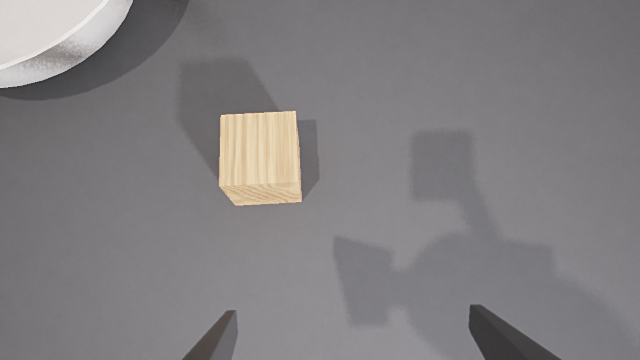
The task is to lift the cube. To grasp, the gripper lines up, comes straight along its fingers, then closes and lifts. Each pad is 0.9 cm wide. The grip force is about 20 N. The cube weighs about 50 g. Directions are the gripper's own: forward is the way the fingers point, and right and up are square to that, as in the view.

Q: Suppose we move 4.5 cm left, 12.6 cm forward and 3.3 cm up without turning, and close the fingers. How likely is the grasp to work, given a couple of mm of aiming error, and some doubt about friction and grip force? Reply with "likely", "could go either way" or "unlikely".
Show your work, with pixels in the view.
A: Open fingertips: (201, 153) and (314, 151)
Their height above the table: 3.2 cm
Way in: clear.
The fingers overlap it by 1.6 cm from their tips.
Width at the pads: 4.3 cm
Once gripped, the pads press on it head-on.
Weight: about 50 g
Center of mass: (263, 161)
The pads can hold that.
Answer: likely

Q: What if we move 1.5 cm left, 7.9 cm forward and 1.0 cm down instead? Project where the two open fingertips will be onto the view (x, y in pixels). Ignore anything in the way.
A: (240, 250) and (376, 247)

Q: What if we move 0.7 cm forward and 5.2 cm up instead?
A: (230, 140) and (470, 135)

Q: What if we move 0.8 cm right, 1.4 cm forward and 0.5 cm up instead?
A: (268, 281) and (476, 277)
